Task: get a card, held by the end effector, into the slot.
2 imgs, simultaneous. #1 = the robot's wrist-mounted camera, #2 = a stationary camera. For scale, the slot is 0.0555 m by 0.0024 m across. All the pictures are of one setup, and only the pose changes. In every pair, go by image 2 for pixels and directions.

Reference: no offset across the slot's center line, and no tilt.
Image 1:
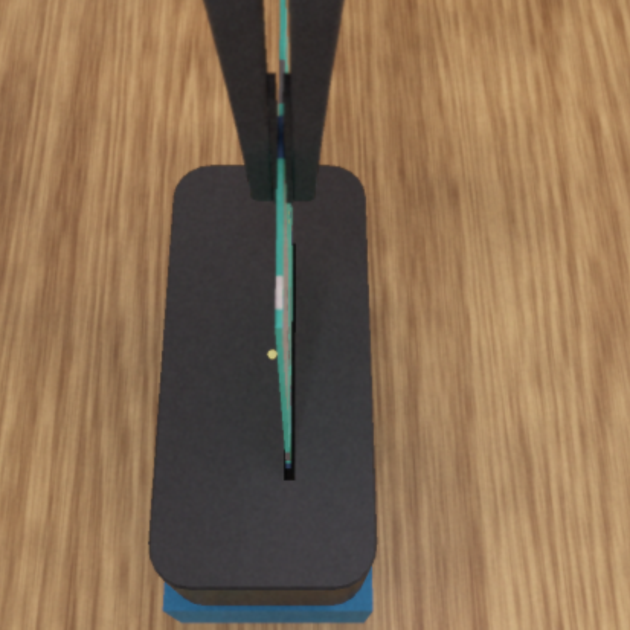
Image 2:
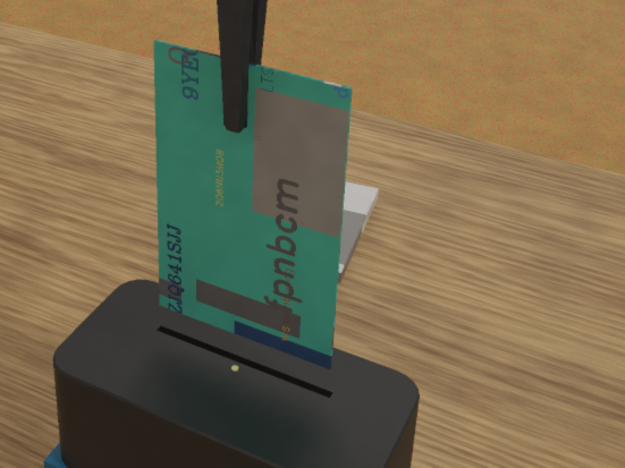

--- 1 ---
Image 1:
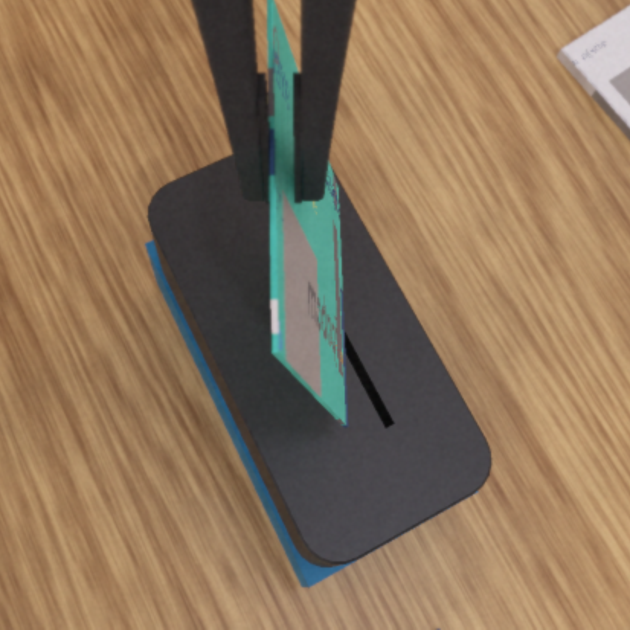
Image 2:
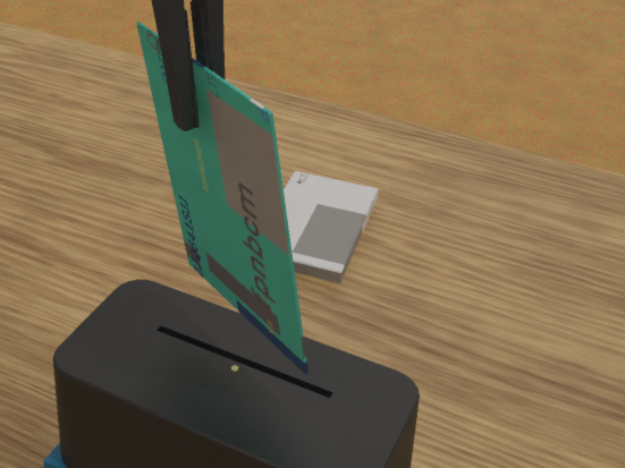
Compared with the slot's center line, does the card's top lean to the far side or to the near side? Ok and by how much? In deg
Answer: 8° to the near side
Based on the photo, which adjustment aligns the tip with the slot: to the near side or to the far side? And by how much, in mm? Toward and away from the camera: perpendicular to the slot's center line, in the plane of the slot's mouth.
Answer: 0.1 mm to the near side
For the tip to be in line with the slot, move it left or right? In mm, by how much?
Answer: 0.6 mm left
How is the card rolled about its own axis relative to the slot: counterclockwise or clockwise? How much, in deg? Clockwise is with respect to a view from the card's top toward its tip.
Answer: 26° clockwise
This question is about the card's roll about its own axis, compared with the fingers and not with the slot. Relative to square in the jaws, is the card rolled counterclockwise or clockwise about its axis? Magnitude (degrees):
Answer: 2° counterclockwise
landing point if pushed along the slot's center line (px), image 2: (243, 360)

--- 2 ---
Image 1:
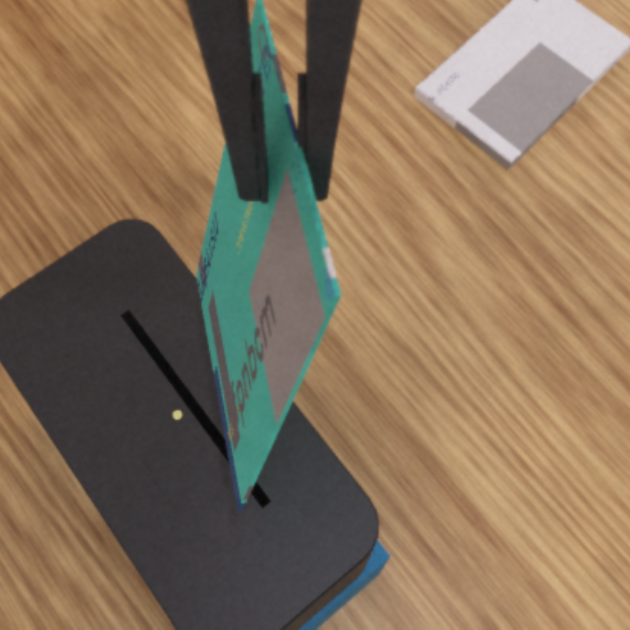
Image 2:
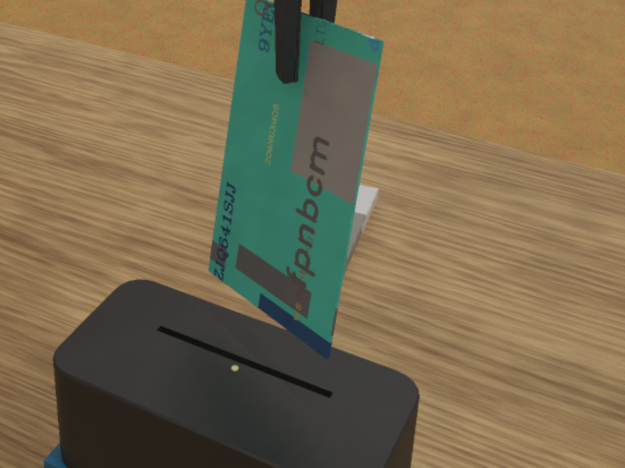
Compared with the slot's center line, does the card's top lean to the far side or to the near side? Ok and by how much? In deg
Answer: 13° to the far side
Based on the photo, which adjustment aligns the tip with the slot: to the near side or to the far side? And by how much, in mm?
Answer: 3.2 mm to the near side
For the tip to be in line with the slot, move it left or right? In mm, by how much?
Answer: 6.0 mm left
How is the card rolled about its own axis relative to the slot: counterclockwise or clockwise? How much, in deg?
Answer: 27° clockwise
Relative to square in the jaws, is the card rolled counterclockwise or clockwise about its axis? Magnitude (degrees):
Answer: 13° counterclockwise
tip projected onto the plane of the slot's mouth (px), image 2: (262, 353)

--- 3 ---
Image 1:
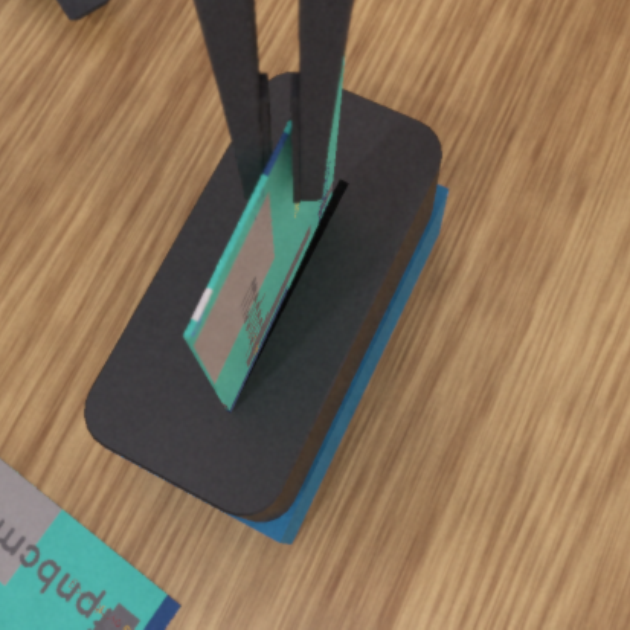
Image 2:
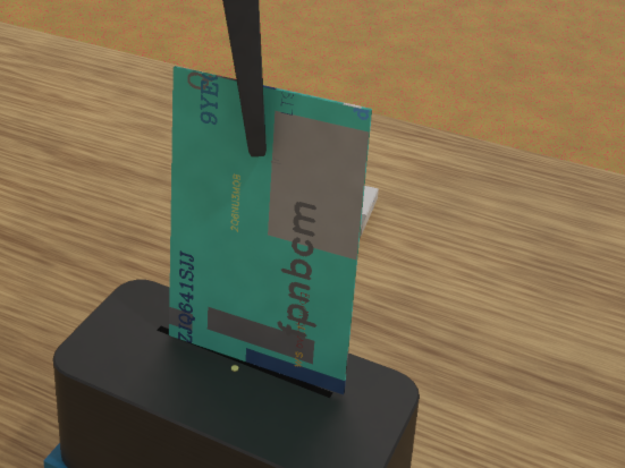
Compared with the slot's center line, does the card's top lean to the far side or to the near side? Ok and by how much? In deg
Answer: 4° to the far side
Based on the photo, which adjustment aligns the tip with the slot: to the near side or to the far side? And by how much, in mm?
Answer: 1.9 mm to the far side
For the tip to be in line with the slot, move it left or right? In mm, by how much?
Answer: 3.4 mm left
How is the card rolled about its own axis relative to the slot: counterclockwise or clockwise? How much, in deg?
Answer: 3° counterclockwise
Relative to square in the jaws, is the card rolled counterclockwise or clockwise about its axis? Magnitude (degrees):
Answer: 24° clockwise
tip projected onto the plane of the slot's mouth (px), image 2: (253, 365)
